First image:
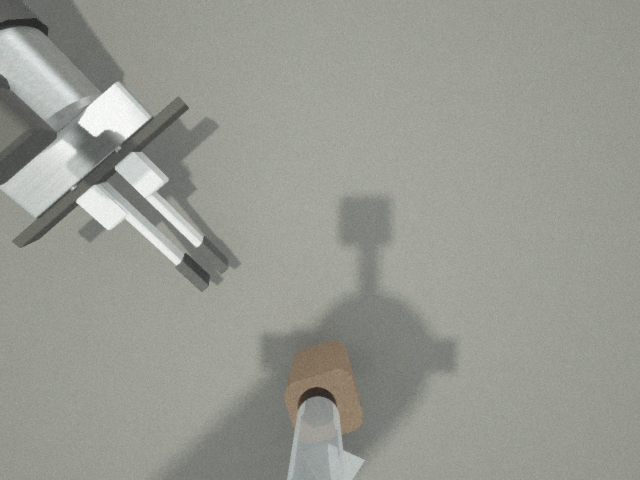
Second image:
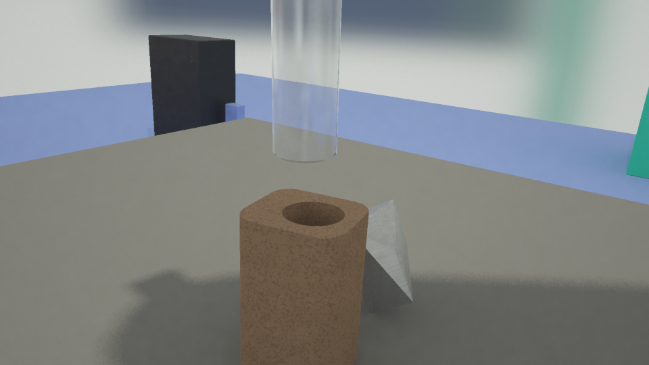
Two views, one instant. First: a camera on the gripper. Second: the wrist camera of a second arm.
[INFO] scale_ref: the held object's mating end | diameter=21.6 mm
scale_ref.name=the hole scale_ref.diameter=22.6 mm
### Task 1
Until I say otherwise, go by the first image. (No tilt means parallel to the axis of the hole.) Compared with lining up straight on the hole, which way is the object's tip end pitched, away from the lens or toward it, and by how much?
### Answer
Away from the lens, 2°

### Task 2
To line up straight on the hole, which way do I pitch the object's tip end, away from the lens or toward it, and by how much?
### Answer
Toward the lens, 2°

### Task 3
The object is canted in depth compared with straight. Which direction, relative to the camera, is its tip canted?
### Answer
Away from the camera

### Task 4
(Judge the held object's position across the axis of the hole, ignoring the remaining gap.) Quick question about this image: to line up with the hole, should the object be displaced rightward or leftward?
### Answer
It should be displaced leftward.

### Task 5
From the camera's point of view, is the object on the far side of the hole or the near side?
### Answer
The near side

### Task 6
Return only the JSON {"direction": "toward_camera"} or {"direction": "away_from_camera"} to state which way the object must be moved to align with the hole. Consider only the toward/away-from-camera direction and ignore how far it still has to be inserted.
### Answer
{"direction": "away_from_camera"}
